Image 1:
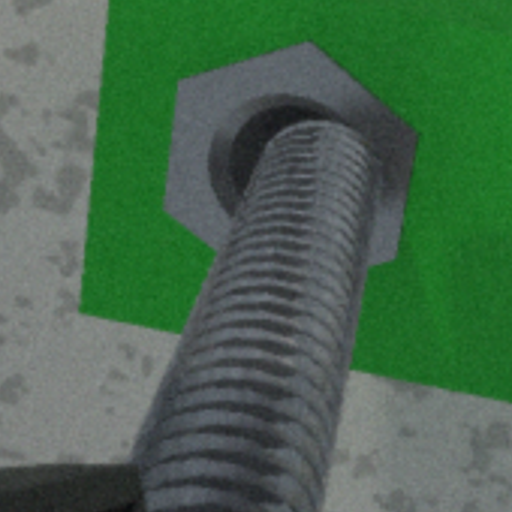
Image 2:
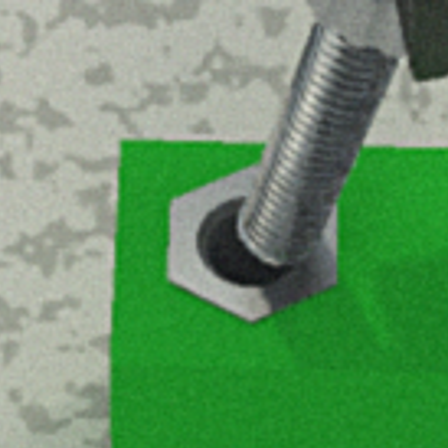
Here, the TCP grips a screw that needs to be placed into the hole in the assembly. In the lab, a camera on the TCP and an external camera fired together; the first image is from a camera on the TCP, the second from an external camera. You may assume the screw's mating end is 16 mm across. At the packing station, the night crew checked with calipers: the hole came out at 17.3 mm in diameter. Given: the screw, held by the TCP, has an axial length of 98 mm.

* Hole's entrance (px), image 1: (289, 172)
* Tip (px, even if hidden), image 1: (322, 172)
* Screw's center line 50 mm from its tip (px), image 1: (245, 421)
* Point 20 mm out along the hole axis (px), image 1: (231, 224)
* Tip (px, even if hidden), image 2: (278, 229)
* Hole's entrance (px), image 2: (253, 241)
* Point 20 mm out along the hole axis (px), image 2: (256, 172)
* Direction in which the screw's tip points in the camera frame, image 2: [-0.17, 0.30, 0.94]
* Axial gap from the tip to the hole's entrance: 1.7 mm
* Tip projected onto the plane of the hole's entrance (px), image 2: (278, 235)
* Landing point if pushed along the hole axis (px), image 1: (326, 168)
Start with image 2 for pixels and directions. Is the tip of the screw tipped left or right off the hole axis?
Left
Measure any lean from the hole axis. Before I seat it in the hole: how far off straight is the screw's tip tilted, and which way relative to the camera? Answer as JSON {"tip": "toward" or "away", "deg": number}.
{"tip": "away", "deg": 7}
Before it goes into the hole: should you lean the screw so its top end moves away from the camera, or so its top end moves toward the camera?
away
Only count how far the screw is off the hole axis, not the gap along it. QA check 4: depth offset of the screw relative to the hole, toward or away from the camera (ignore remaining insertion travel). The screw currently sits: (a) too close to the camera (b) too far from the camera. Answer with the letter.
b
